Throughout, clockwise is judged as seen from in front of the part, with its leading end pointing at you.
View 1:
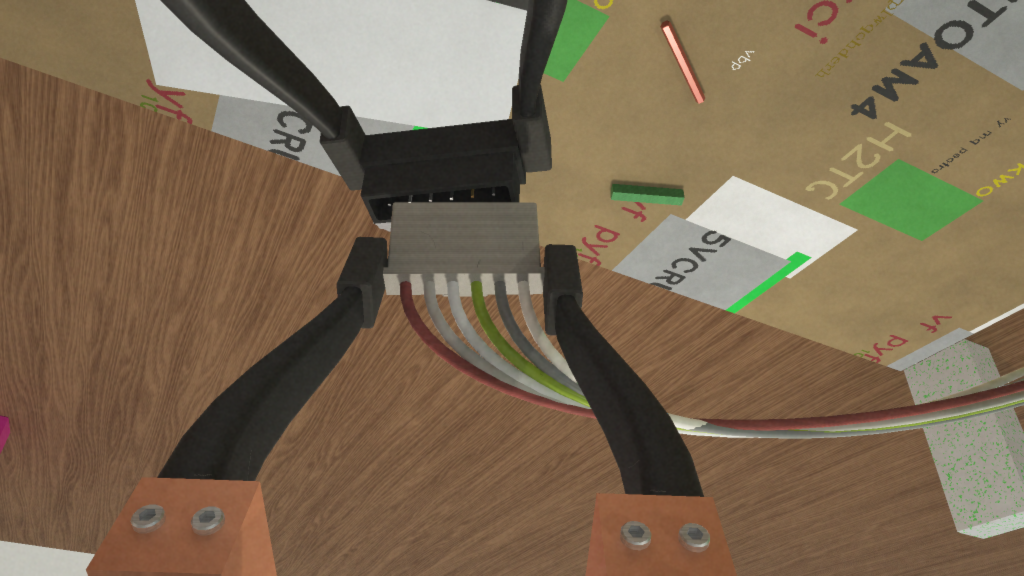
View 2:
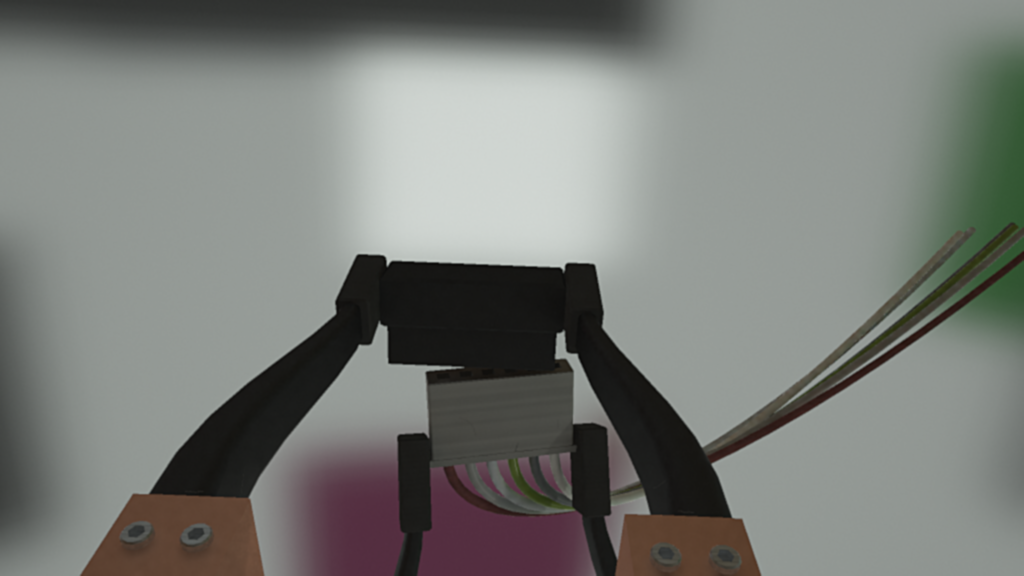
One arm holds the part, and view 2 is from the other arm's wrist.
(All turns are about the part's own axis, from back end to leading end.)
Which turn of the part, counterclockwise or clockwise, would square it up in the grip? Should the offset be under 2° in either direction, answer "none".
none
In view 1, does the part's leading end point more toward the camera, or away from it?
Away
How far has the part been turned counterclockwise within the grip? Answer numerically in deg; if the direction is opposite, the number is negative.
0
